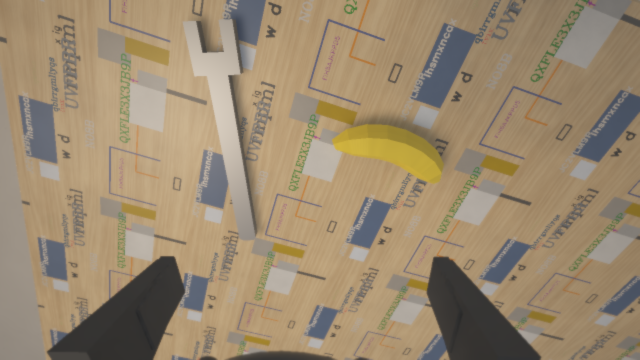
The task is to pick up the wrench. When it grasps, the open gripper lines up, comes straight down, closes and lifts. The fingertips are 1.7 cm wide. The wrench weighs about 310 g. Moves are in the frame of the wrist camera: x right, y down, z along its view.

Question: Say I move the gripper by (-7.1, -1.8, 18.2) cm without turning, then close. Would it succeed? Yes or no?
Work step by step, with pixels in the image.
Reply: Open fingertips: (192, 200) and (290, 199)
Their height above the table: 0.6 cm
Way in: clear.
The fingers overlap it by 0.4 cm from their tips.
Width at the pads: 1.6 cm
Once gripped, the pads press on it head-on.
Weight: about 310 g
Center of mass: (230, 137), 6.5 cm horizontally from the middle of where it's gripped
The pads can hold that.
Answer: Yes

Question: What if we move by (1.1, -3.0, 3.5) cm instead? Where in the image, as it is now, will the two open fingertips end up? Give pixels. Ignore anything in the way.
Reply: (233, 194) and (425, 193)

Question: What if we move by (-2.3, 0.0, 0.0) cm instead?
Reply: (123, 274) and (370, 275)
